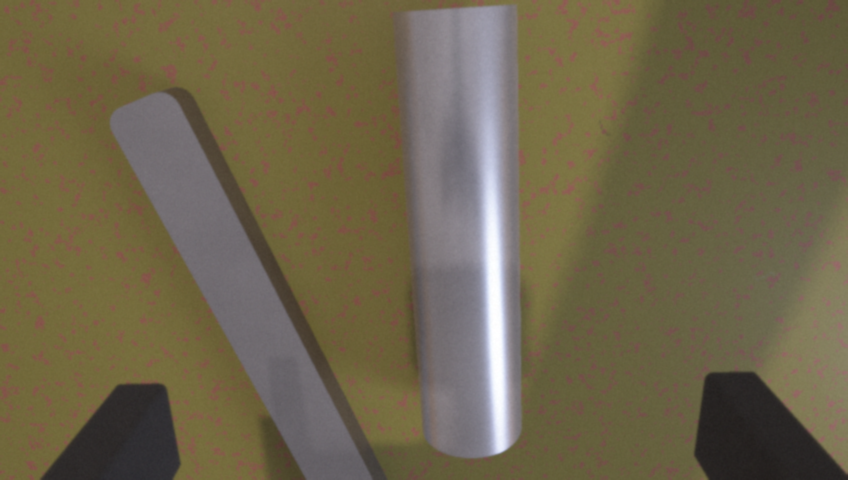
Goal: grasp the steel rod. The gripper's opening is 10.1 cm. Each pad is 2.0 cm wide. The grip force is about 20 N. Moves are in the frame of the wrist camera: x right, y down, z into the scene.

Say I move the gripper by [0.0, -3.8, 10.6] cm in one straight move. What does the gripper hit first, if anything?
The wrench
